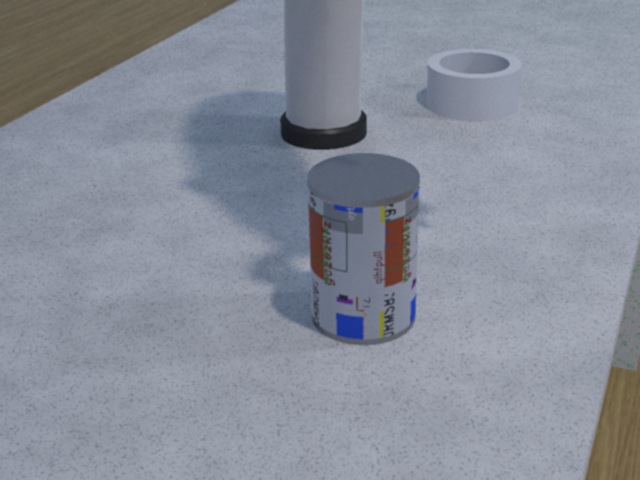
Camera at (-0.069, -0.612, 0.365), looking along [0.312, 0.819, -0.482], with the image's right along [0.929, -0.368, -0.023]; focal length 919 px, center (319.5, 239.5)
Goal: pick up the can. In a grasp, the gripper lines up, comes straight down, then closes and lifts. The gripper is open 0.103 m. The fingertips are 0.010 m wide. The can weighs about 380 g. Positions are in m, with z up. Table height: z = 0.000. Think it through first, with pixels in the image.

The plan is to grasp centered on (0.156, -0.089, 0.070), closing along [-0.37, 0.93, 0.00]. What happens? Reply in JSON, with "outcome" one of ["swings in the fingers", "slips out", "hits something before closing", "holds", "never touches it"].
Open fingertips: (303, 193) and (408, 240)
Their height above the table: 0.070 m
Way in: a finger hits the can at (409, 191).
Answer: {"outcome": "hits something before closing"}
